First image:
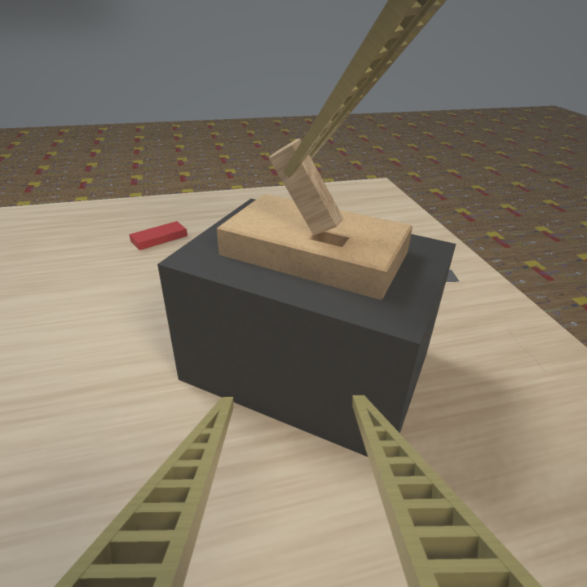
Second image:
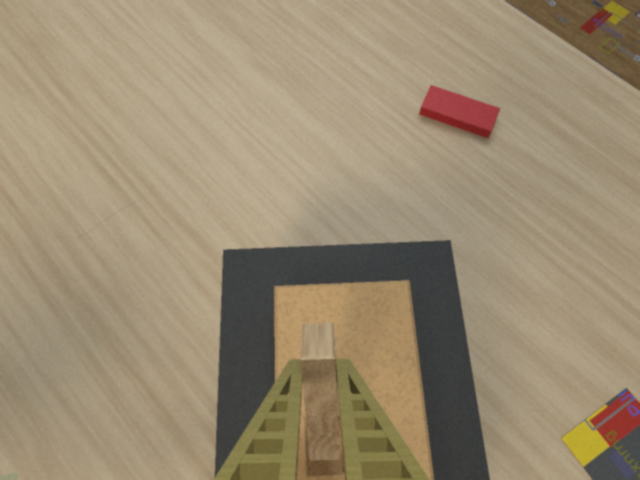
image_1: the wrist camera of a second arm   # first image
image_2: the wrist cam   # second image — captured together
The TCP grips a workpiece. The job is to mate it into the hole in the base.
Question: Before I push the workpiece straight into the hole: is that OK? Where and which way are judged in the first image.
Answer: No. Swing the workpiece's top 33° right and 12° towards the camera, pivoting on its lower end. Then slide it straight in.
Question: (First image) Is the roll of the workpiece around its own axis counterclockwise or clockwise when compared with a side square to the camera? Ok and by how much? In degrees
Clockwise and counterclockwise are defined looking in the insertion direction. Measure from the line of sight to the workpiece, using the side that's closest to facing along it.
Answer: clockwise, 33°
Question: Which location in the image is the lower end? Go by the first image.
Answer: [328, 227]
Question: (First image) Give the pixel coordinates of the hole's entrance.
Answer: [329, 237]
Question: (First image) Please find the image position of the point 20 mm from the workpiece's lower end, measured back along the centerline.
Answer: [311, 196]
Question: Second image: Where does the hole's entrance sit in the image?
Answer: [324, 445]
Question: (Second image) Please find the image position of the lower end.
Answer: [324, 441]
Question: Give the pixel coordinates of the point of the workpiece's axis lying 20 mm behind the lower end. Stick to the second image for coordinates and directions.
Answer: [322, 403]
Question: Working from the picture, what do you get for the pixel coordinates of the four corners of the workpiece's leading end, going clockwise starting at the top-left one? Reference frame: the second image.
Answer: [313, 425], [336, 424], [337, 458], [312, 459]
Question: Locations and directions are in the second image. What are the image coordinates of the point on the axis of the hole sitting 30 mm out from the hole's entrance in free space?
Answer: [325, 441]
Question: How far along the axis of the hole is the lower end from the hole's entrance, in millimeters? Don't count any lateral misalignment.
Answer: 5.9 mm
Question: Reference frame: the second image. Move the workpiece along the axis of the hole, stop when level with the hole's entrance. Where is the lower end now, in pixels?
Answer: [324, 442]
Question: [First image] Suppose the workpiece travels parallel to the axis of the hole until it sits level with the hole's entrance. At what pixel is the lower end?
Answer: [328, 237]
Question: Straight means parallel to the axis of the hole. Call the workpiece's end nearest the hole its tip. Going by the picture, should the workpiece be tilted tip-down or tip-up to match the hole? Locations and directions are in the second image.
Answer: tip-up
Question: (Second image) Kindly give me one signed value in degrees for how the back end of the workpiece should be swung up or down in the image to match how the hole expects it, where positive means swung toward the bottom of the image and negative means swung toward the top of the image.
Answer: +34°
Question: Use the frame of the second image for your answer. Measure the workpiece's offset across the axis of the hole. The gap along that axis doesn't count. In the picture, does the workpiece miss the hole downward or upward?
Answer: It misses upward in the picture.
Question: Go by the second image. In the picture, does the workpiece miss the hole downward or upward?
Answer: It misses upward in the picture.
